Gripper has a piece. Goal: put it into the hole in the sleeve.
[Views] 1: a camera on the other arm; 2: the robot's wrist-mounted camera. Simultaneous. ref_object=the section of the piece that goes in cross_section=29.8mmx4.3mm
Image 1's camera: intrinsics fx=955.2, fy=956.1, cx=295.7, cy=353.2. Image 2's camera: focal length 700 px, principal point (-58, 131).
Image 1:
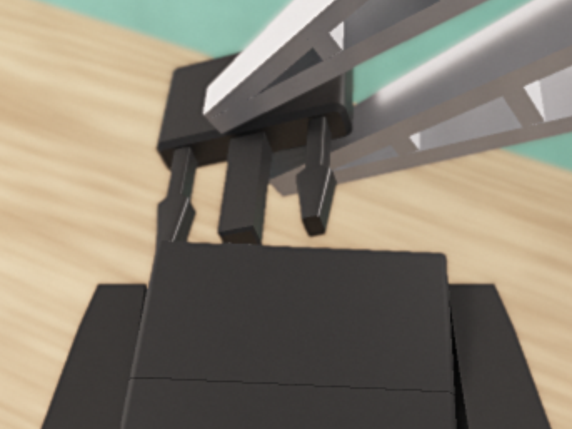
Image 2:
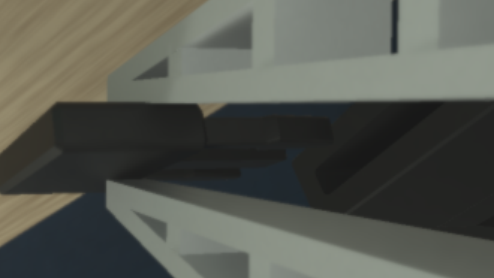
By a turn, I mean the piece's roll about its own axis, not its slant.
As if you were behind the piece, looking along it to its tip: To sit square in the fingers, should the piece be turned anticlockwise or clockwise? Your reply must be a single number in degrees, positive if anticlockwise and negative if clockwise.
-18
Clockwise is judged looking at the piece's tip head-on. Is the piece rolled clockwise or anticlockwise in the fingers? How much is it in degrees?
clockwise, 18 degrees
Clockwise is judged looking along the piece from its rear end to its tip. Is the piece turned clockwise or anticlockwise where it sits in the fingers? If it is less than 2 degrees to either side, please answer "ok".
anticlockwise
